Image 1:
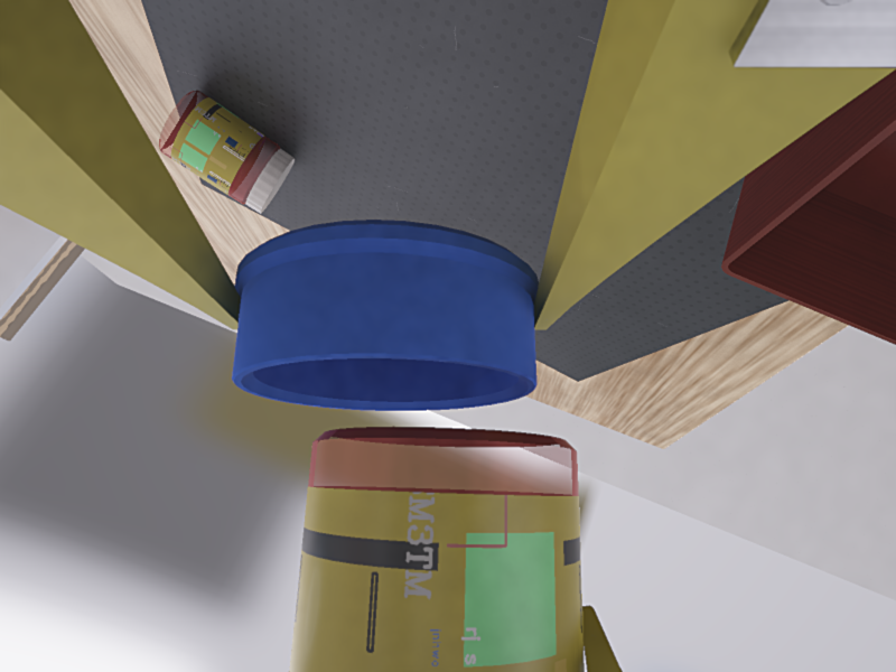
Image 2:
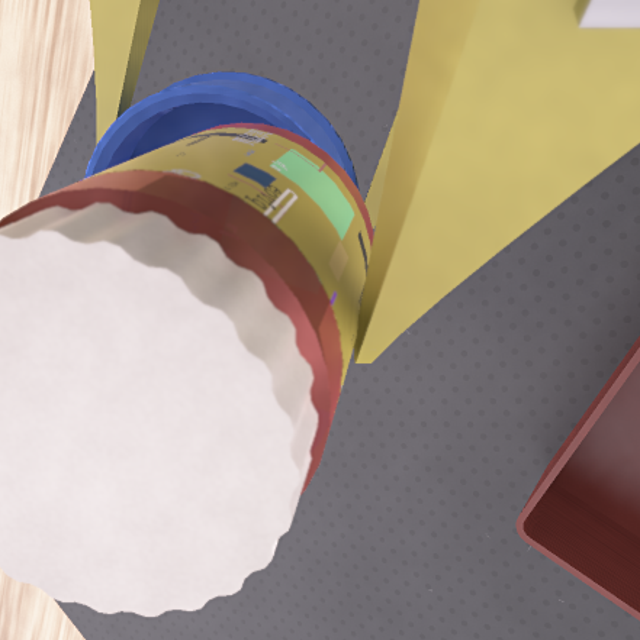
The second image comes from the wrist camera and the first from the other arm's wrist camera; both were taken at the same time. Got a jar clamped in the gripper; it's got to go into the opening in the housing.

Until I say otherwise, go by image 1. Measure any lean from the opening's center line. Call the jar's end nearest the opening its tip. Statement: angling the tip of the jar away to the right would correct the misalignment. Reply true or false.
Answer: false
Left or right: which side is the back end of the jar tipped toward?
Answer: Left
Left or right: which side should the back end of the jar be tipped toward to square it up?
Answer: Right
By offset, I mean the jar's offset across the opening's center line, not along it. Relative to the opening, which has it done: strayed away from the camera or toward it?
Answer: toward
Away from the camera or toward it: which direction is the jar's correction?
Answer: Away from the camera.
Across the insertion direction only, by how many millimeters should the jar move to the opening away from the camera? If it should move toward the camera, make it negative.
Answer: +4 mm
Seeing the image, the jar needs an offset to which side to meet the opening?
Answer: The left
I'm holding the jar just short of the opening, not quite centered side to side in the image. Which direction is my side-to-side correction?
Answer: Leftward.
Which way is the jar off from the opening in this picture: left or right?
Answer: right
